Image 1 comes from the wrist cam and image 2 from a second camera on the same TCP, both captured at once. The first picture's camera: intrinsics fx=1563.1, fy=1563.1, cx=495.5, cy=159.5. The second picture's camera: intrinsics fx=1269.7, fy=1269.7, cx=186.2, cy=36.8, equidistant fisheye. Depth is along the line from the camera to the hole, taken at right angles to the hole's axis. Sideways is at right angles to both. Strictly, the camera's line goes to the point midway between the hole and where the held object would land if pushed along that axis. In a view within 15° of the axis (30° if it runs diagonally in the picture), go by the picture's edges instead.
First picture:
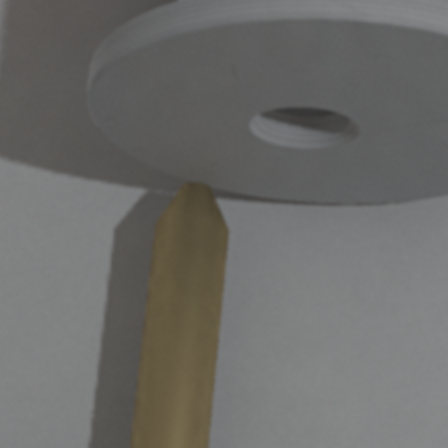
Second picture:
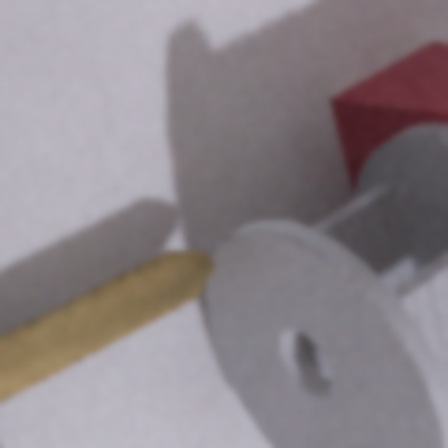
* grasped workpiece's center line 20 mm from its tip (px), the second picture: (91, 322)
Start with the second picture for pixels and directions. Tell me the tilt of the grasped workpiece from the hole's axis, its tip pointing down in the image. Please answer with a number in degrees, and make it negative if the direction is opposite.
+2
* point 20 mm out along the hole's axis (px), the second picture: (192, 440)
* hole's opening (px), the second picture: (306, 364)
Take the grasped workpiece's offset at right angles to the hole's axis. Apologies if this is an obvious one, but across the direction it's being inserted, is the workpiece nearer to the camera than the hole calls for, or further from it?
further
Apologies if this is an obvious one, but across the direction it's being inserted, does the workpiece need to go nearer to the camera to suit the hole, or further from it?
nearer
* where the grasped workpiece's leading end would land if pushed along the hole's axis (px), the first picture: (196, 185)
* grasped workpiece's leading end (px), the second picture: (207, 261)
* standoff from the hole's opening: 0.0002 m
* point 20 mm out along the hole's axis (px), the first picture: (295, 325)
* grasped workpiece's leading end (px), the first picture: (196, 186)
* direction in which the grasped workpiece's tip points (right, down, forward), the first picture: [0.03, -0.94, 0.35]
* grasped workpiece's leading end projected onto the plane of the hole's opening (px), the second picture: (208, 260)
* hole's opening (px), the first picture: (304, 128)
